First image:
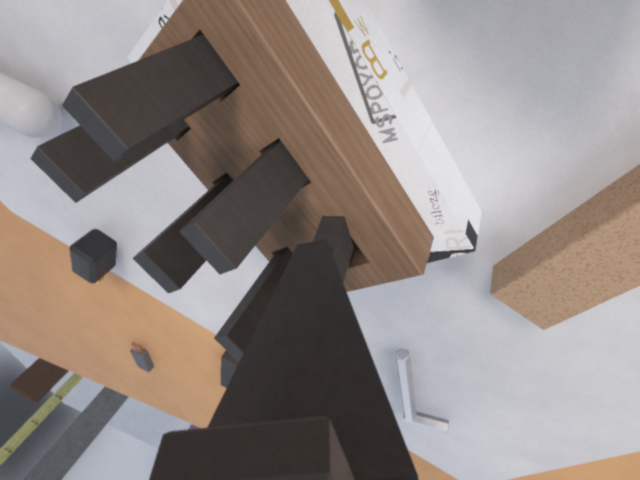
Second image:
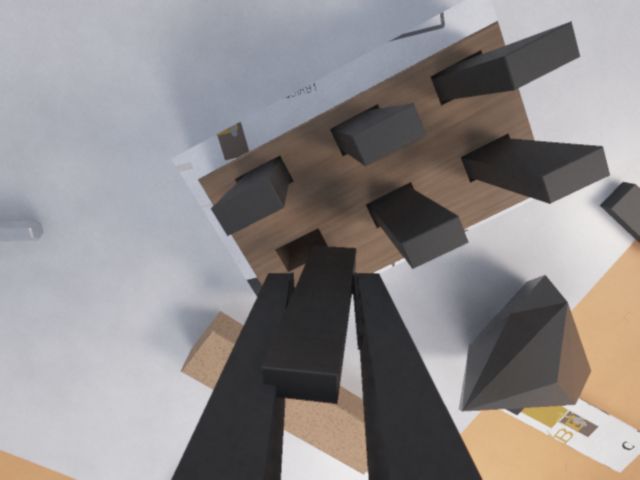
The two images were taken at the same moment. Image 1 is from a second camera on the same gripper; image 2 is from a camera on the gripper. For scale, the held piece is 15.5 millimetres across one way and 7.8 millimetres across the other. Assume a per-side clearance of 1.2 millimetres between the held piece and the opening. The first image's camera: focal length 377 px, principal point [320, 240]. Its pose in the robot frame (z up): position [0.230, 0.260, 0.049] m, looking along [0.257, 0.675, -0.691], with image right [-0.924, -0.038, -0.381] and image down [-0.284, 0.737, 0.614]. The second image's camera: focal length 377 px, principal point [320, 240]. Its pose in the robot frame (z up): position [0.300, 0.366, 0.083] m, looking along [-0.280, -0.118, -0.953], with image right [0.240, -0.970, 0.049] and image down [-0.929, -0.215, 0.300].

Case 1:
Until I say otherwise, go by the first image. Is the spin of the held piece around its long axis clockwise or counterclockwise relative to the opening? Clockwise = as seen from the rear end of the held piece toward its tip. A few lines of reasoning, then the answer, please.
Across its tip, its midline runs from [327, 230] to [349, 231]
Matched to the opening, that would run from [330, 234] to [347, 228]
So it's rolled about 27° clockwise
Answer: clockwise
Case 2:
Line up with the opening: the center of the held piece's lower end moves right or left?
right
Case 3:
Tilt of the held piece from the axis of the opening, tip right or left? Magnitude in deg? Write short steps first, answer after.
Tip at [338, 231]
10 mm back along its center line: [331, 254]
If it were straight, that would be at [327, 249]
The difference has a component of 5.0 px right
At about 3.1 px/mm, that's 5.0 / 3.1 = 1.6 mm
Its rear end leans asin(1.6 / 10) = 9° that way, so its tip points left
Answer: 9° left
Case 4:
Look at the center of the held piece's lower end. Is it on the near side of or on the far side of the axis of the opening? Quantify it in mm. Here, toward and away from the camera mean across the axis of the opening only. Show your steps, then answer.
The first image: tip at [338, 231], opening at [345, 248]
The second image: tip at [334, 256], opening at [303, 250]
Let g be the gap along the axis, d the offset away from the first image's camera, and s the offset to the right in the first image
s ≈ -5.0 mm
In the first image it looks -3.9 mm out along the axis: 0.71 g + 0.7 d + 0.02 s = -3.9
In the second image it looks 11.3 mm across the axis (right is positive): -0.86 d - 0.51 s = 11.3
Solving: g = 4.7 mm, d = -10.2 mm
Answer: 10.2 mm to the near side
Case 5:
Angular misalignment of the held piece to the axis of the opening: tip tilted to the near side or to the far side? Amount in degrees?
7° to the near side
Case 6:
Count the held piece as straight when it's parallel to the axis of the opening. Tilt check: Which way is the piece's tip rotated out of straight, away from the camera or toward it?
The tip is rotated 7° toward the camera.
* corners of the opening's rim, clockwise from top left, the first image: [321, 233], [342, 225], [369, 262], [348, 268]
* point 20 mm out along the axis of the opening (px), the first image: [325, 286]
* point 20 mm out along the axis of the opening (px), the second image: [303, 270]
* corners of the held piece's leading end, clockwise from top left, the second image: [313, 245], [356, 247], [355, 267], [313, 264]
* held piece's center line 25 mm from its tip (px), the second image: [325, 290]
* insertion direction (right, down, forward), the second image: [-0.05, -0.30, 0.95]
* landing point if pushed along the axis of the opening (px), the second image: [333, 252]
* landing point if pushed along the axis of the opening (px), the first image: [343, 223]
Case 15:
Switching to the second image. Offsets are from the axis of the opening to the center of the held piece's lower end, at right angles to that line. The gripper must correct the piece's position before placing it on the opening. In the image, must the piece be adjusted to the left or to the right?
To the left
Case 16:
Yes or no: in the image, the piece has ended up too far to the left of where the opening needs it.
No
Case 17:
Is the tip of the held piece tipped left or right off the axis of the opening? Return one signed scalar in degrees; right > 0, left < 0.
+12
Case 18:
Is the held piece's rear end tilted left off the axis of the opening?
yes
